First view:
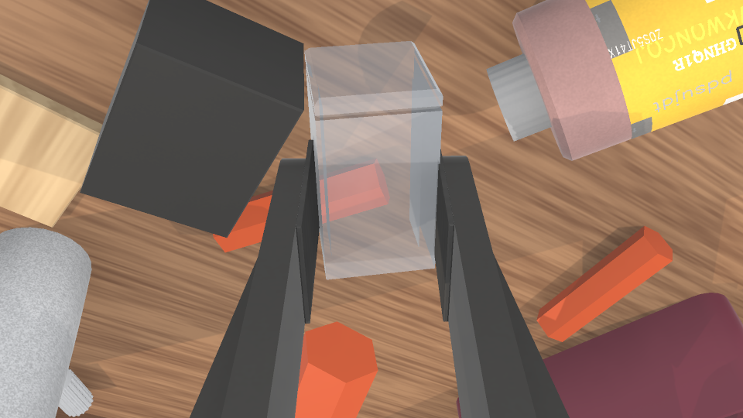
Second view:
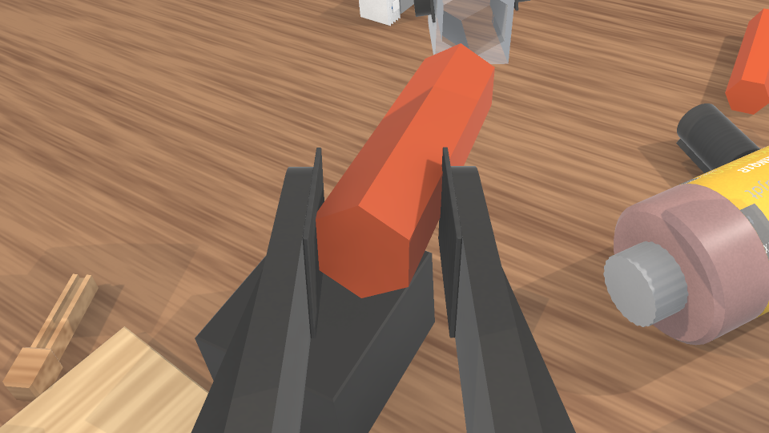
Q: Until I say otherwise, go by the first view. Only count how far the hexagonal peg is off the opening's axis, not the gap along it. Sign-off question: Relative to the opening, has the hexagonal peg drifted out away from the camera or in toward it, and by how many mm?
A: Out away from the camera, 1.8 mm
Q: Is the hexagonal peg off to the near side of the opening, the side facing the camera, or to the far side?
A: far
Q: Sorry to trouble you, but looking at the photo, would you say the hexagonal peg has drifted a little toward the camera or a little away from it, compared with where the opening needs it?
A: away
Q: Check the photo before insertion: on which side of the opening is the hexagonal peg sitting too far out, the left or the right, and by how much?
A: The left, 7.2 mm
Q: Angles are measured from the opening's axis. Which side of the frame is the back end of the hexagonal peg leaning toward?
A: Left
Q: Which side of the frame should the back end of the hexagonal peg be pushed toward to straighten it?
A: Right
